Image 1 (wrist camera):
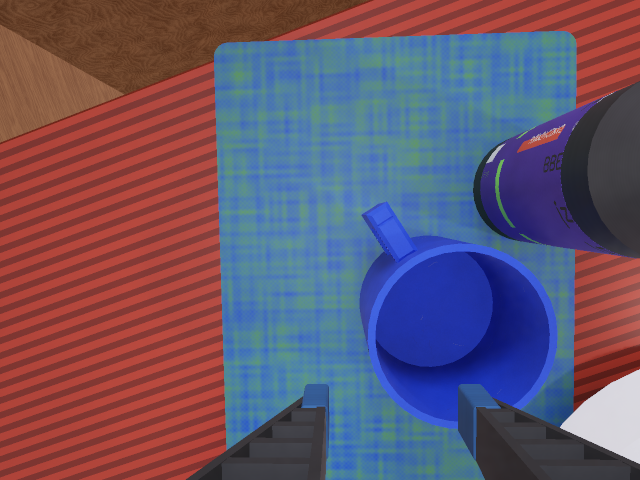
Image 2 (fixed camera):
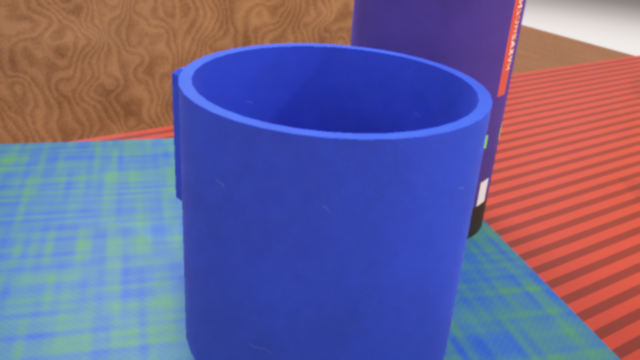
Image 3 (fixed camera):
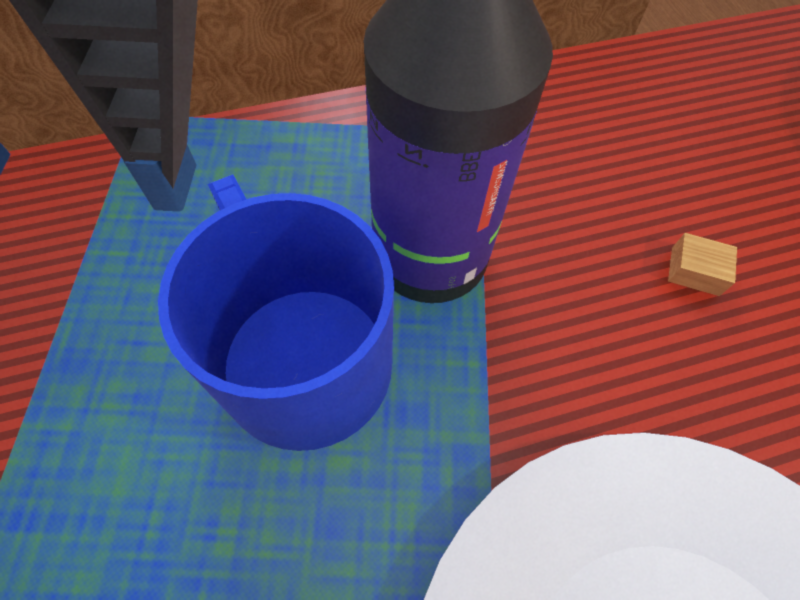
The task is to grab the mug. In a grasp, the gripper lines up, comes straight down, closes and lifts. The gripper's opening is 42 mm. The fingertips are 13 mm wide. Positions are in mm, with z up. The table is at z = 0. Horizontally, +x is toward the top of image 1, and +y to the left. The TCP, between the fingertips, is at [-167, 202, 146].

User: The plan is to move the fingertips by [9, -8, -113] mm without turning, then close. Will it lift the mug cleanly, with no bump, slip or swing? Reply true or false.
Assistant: true

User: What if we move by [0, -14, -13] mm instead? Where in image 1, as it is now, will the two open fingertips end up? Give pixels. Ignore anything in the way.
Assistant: [369, 393] and [488, 393]

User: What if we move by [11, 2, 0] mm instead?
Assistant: [323, 375] and [451, 375]

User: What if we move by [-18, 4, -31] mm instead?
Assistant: [321, 420] and [428, 421]

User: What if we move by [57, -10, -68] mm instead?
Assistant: [352, 229] and [443, 228]
